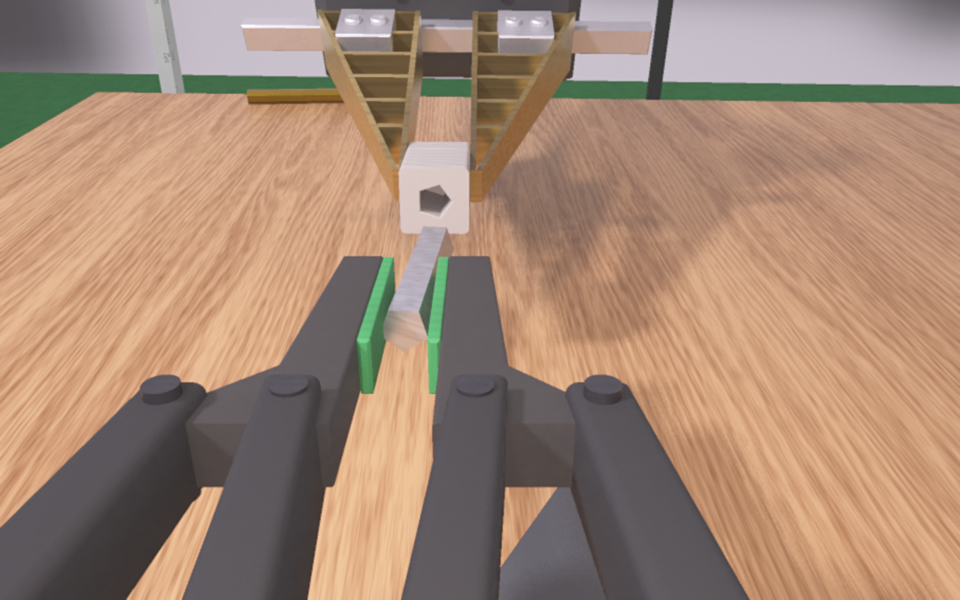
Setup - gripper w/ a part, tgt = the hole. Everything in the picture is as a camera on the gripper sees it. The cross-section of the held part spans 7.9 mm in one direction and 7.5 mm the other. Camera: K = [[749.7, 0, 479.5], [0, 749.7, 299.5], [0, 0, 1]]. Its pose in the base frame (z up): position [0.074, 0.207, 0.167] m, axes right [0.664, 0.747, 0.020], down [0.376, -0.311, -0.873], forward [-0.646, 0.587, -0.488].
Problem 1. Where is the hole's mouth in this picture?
[434, 201]
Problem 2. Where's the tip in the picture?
[435, 241]
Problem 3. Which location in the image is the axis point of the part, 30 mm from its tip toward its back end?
[413, 303]
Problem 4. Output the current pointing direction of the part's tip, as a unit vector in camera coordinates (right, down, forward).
[0.07, -0.42, 0.90]
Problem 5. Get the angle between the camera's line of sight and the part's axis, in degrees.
22°
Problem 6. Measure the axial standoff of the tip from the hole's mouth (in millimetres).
28.0 mm
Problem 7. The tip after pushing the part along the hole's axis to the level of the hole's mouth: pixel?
[441, 201]
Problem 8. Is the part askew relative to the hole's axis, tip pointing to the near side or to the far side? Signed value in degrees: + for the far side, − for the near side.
-1
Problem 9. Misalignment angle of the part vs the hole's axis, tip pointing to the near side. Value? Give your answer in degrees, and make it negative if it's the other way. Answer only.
1
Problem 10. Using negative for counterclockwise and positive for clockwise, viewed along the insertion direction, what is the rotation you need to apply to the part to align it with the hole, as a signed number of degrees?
-19°
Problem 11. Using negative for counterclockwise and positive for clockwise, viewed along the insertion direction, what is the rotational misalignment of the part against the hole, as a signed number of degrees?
+19°
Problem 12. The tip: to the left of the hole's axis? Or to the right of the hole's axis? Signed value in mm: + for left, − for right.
-1.7
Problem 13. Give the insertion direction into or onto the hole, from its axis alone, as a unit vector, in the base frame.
[-0.74, 0.66, -0.08]
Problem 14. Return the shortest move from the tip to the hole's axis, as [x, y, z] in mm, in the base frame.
[-1.1, -1.3, 0.0]
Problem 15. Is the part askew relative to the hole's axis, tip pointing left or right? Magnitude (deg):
Right, 4°
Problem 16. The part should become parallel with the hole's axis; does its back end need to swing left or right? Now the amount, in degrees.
Right, 4°
